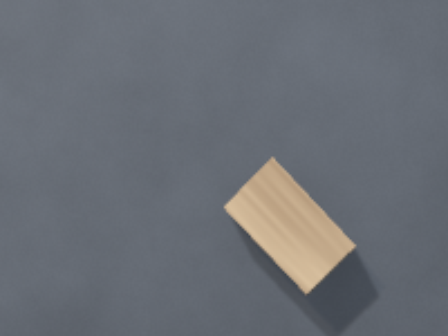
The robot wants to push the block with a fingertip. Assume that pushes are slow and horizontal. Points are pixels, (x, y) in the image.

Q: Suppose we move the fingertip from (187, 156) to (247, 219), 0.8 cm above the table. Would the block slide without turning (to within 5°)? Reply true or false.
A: false
